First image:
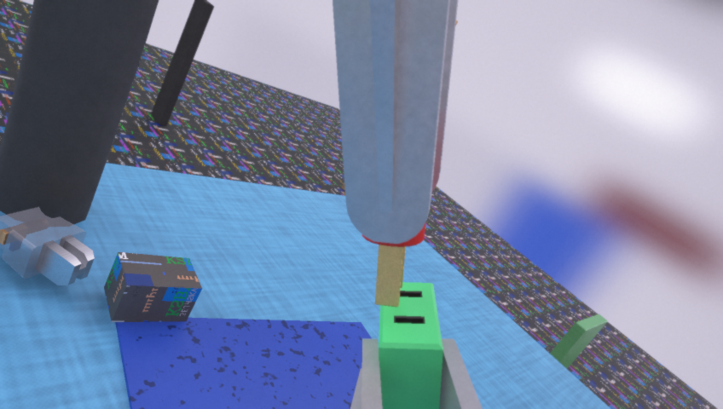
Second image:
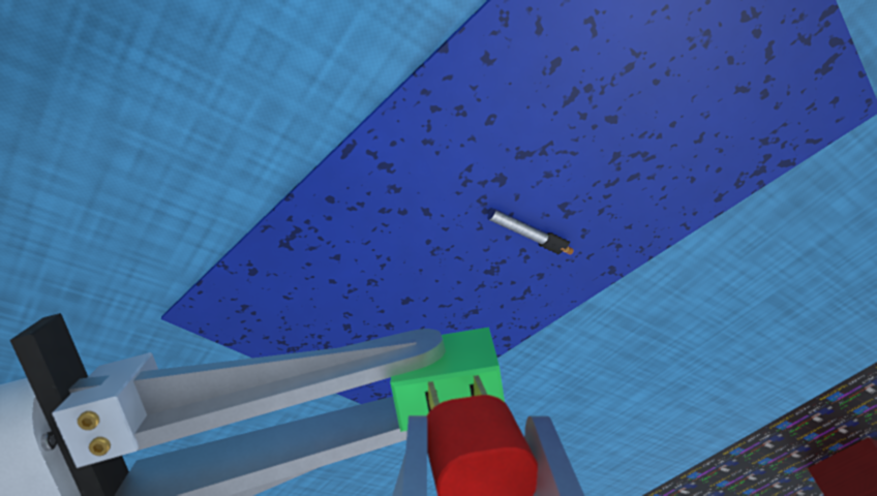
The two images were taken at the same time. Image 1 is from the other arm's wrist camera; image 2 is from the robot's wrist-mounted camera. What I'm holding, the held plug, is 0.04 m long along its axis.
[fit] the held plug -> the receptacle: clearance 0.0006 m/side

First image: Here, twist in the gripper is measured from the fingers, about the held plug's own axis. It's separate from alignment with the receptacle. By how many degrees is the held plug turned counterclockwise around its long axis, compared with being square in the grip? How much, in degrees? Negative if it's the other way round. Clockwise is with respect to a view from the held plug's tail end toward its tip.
4

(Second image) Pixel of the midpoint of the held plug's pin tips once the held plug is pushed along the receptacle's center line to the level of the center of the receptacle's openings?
(453,382)

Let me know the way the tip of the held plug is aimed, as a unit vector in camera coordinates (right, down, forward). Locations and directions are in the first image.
[-0.05, 0.97, 0.24]

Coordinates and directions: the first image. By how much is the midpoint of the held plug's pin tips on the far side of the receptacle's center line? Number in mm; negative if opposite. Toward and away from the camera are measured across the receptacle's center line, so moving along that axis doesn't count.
0.2

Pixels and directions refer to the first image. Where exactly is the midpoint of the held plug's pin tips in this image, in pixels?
(389,295)

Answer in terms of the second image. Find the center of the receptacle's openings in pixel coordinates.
(455,400)

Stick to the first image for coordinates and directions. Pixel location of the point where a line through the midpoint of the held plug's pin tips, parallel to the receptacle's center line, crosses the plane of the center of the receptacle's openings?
(389,305)

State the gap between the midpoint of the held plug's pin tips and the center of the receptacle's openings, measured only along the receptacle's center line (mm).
3.1

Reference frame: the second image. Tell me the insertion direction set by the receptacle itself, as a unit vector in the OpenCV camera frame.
[-0.02, -0.26, 0.97]

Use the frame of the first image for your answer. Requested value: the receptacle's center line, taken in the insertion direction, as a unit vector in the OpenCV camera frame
[0.01, 0.93, 0.37]

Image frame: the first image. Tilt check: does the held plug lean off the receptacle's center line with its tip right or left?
left

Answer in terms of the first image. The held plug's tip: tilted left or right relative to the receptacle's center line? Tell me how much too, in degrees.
3° left

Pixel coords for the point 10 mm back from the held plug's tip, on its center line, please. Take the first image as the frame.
(391,261)

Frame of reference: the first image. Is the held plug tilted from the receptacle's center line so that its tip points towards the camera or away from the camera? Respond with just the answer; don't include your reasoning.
towards

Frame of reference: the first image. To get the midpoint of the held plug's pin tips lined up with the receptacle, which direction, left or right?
right

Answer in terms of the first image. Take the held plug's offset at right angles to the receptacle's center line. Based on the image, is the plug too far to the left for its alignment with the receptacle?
Yes

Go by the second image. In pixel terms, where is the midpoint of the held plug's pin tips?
(453,388)

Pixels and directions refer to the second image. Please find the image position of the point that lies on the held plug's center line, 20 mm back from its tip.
(469,429)

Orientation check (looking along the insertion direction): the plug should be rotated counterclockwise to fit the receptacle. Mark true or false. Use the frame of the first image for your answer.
True

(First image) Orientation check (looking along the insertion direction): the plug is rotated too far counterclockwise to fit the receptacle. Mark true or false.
False

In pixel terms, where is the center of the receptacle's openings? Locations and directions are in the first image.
(408,306)

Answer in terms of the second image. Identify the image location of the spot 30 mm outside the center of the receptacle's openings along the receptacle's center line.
(461,465)

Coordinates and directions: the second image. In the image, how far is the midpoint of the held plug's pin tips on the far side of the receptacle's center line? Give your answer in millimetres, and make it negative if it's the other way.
-5.5
